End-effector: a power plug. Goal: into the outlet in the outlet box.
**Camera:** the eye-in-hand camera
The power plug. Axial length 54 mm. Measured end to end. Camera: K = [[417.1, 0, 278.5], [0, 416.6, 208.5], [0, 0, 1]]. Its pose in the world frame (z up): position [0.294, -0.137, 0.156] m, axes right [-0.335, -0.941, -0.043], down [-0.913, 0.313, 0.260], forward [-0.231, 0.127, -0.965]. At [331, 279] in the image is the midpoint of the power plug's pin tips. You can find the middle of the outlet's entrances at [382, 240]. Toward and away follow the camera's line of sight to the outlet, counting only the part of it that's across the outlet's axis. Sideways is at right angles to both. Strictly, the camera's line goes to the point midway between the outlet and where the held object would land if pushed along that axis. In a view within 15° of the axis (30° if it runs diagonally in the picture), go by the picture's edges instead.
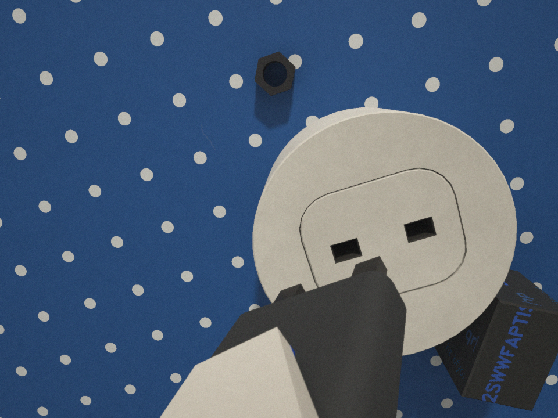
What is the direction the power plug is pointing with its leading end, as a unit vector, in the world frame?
[0.01, -0.30, -0.95]
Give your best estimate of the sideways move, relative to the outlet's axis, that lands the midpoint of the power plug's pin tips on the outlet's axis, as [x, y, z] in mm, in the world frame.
[-2.1, -16.6, 0.0]
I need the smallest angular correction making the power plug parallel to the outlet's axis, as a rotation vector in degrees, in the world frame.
[18, 0, 0]
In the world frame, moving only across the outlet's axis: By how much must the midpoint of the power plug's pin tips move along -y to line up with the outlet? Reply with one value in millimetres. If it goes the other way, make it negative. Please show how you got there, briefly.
Move right ≈ 16.5 mm, along [0.04, -1.00, 0.00]
Move farther from the camera ≈ 2.8 mm, along [-1.00, -0.04, 0.00]
y: 16.5 × -1.0 + 2.8 × -0.04 = -16.6 mm
So: 16.6
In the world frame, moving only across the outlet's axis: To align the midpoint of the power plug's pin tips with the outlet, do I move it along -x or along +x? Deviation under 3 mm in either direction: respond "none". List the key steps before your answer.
Move right ≈ 16.5 mm, along [0.04, -1.00, 0.00]
Move farther from the camera ≈ 2.8 mm, along [-1.00, -0.04, 0.00]
x: 16.5 × 0.04 + 2.8 × -1.0 = -2.1 mm
So: none
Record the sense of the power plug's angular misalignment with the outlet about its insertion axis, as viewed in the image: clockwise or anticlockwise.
anticlockwise
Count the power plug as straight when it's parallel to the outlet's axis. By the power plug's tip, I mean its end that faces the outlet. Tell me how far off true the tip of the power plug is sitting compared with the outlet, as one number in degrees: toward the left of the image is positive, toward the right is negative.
-18°
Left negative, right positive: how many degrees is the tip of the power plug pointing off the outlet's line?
18°
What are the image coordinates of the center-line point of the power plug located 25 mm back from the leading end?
[304, 343]
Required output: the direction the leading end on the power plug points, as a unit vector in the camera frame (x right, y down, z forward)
[0.32, -0.35, 0.88]
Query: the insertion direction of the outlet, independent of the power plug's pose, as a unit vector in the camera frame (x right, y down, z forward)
[0.04, -0.26, 0.96]
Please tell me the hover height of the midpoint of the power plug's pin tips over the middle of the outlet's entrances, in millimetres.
20.0 mm
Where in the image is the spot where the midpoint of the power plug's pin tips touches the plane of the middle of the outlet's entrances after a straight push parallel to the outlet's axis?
[326, 251]
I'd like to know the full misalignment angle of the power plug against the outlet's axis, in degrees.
18°
